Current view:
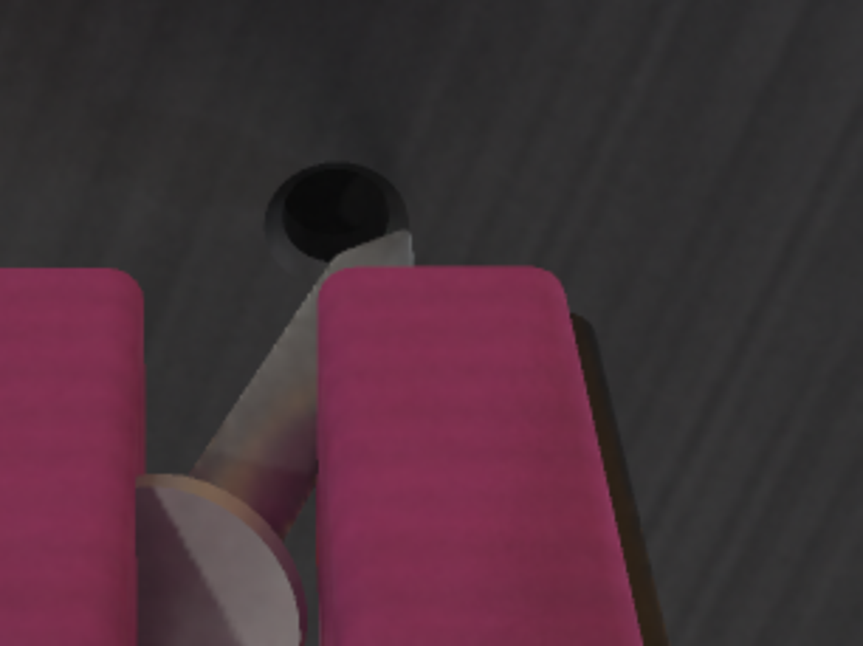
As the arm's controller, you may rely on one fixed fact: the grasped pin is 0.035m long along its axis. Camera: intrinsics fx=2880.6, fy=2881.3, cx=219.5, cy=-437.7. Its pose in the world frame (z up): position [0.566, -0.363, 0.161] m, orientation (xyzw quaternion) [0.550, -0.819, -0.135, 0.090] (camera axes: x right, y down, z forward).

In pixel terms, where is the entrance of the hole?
(336, 225)

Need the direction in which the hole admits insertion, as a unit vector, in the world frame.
[0.00, 0.00, -1.00]

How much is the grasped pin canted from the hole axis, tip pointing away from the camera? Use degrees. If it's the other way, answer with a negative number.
10

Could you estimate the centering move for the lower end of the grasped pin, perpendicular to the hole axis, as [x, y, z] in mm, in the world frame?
[0.7, 3.2, 0.0]

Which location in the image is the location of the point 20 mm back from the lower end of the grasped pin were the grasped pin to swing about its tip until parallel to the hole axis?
(432, 494)

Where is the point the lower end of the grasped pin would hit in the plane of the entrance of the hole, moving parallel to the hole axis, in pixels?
(402, 216)

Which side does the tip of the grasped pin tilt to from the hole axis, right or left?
right

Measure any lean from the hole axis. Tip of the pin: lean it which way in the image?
Left

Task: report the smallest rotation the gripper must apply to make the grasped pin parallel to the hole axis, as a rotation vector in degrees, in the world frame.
[13, -14, 0]

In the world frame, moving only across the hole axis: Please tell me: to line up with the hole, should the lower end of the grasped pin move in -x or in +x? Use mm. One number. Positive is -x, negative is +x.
-1

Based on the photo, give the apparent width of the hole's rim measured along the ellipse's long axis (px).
108

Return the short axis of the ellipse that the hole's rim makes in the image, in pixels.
94

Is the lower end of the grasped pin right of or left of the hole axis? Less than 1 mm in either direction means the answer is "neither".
right

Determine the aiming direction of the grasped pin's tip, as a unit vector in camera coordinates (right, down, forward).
[0.31, -0.18, 0.94]

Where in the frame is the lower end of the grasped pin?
(404, 235)

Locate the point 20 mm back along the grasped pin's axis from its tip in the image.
(287, 424)

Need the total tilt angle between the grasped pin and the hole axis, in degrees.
19

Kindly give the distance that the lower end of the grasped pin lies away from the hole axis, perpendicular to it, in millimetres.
3
